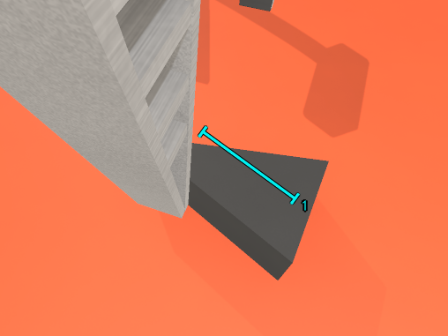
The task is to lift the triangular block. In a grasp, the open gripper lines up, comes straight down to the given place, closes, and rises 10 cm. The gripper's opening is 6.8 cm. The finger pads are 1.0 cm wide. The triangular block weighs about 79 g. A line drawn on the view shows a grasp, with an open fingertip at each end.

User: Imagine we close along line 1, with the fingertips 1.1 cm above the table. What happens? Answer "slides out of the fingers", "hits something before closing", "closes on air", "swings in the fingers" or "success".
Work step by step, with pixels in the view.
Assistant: Open fingertips: [202, 131] and [294, 198]
Way in: a finger hits the triangular block at [299, 187].
Answer: hits something before closing
